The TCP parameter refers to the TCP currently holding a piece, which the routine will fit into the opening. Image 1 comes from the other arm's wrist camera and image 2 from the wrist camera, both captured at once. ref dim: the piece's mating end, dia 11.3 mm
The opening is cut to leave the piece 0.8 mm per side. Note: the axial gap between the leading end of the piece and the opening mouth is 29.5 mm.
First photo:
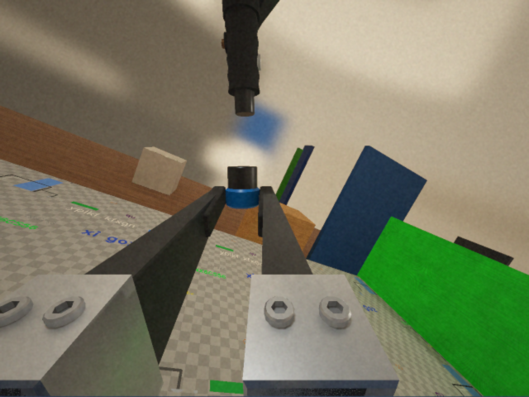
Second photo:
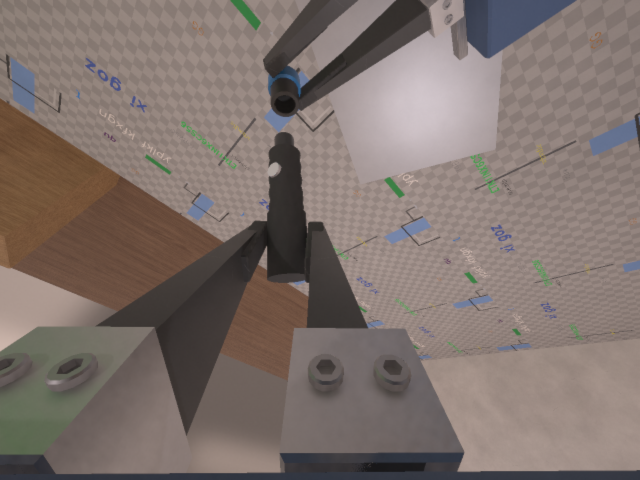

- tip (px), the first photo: (245, 114)
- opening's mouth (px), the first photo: (242, 166)
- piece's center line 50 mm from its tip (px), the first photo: (241, 15)
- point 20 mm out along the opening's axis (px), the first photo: (241, 131)
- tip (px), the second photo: (284, 139)
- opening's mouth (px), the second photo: (285, 105)
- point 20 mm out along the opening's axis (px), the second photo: (286, 128)
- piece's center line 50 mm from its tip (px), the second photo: (286, 216)
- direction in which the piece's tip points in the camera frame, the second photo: [-0.08, -0.93, 0.35]
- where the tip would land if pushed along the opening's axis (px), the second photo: (282, 103)
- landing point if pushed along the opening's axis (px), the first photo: (245, 166)
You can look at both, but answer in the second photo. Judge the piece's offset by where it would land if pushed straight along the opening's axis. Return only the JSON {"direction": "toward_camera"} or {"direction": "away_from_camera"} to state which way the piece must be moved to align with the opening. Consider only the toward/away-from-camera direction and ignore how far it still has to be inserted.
{"direction": "away_from_camera"}
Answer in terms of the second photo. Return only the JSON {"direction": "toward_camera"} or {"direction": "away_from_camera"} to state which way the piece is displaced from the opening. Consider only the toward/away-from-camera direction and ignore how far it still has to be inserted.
{"direction": "toward_camera"}
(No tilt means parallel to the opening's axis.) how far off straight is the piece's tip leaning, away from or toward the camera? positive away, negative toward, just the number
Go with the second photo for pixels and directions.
-2°
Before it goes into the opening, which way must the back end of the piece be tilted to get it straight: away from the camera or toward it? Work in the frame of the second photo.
The back end must be tilted 2° toward the camera.
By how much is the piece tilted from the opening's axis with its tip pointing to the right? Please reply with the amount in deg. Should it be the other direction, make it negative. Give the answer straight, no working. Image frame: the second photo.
0
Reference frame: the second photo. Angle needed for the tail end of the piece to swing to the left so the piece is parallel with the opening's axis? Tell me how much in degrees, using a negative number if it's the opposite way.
0
